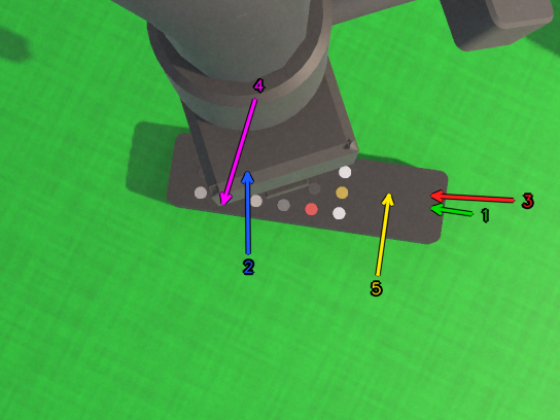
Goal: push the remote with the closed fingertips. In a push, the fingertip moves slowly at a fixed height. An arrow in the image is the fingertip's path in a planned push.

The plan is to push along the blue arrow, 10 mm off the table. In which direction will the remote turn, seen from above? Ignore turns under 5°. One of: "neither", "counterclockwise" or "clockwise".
clockwise
